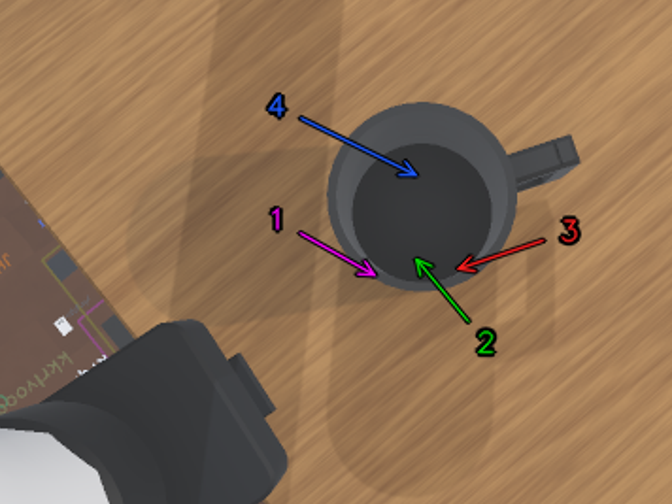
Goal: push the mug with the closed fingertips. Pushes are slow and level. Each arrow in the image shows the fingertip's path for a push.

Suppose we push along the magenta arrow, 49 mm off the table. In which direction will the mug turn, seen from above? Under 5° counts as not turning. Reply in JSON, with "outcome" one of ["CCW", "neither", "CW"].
{"outcome": "CCW"}
